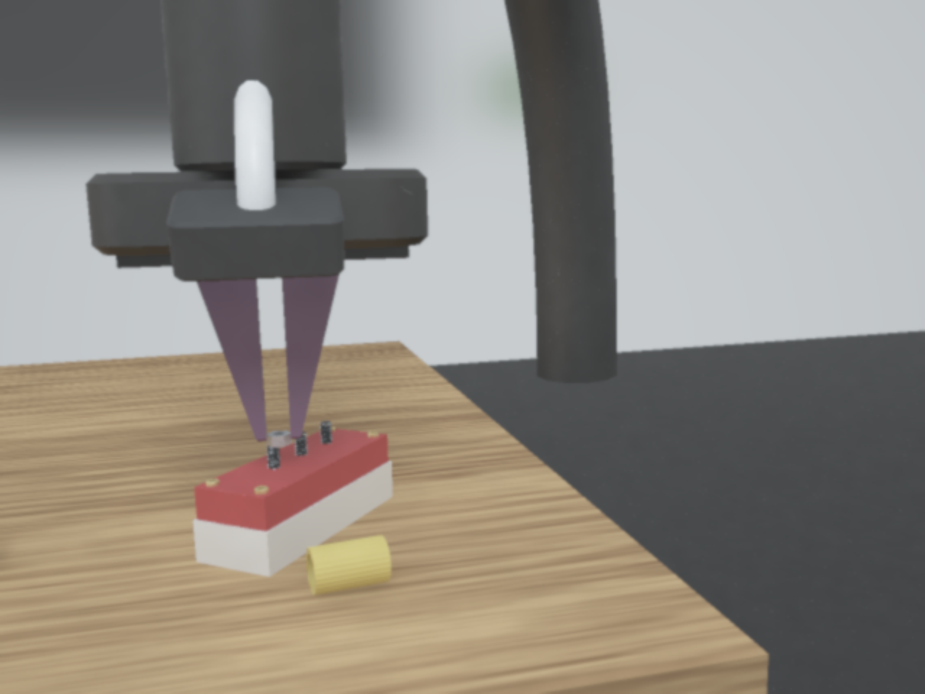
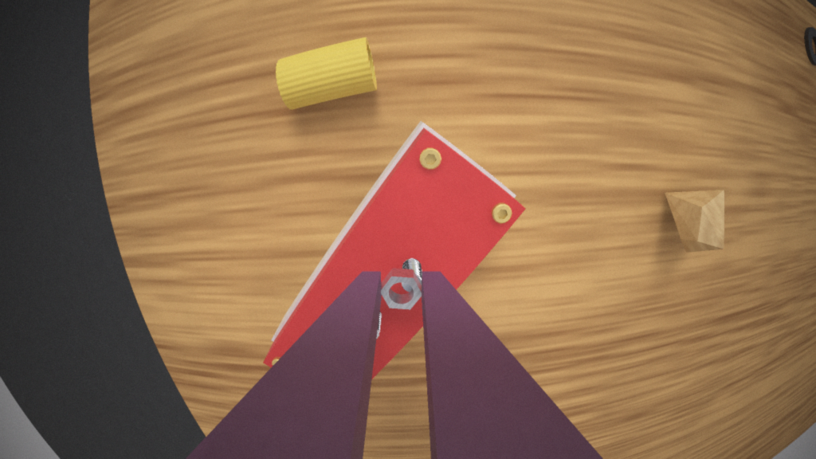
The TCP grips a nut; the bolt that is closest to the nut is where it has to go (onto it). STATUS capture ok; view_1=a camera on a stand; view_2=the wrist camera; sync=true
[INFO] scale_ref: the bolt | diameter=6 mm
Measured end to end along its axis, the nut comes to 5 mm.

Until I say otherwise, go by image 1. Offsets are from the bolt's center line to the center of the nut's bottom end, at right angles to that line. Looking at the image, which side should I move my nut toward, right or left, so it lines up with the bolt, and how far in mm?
Left, 3 mm
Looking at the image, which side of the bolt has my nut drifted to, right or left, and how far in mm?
Right, 3 mm
